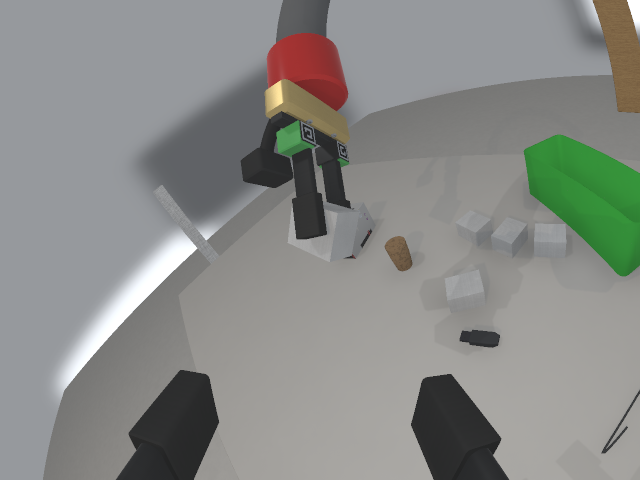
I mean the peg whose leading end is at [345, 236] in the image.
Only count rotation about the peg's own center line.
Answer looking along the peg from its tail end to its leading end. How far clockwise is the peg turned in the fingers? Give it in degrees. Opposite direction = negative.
9
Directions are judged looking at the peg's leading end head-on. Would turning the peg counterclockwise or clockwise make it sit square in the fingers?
clockwise
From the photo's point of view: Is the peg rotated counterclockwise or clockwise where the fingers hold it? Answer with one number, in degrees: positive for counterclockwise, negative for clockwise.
9
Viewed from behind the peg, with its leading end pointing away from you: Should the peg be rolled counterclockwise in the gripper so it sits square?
yes
